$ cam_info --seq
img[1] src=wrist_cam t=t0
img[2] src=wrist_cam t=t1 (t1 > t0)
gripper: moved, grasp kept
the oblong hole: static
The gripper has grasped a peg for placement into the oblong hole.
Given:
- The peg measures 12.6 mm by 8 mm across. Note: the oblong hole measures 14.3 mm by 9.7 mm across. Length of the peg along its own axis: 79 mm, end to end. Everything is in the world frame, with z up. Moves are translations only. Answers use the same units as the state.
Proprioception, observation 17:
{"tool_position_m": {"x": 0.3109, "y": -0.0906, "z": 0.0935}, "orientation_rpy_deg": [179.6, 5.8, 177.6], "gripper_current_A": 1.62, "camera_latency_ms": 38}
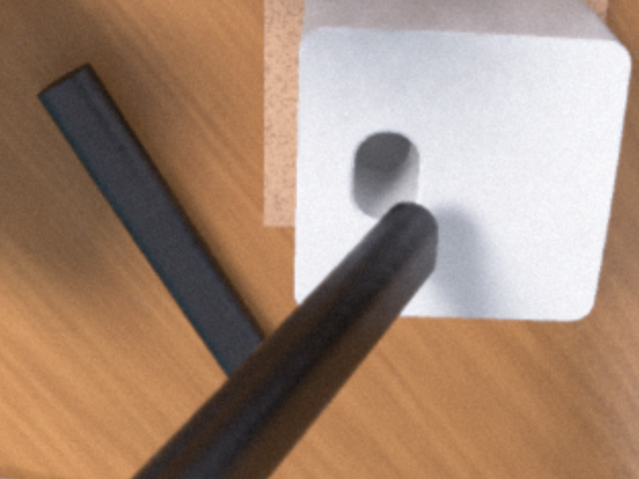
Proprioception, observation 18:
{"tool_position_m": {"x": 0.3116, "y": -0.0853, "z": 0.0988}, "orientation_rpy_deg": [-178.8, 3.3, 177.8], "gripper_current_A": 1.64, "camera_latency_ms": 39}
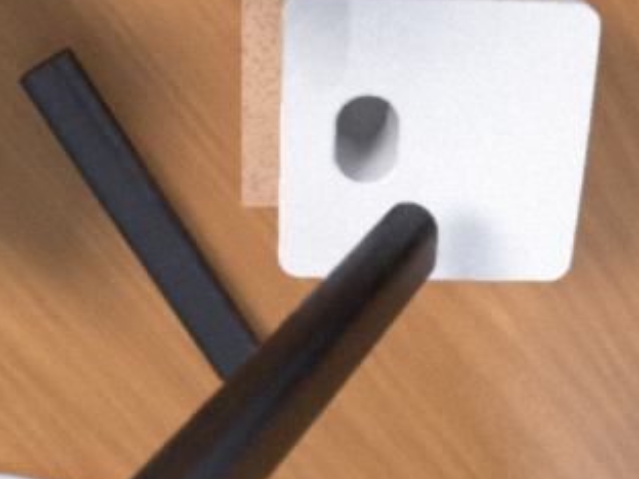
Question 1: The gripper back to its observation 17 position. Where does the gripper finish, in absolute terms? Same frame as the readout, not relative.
{"x": 0.3109, "y": -0.0906, "z": 0.0935}
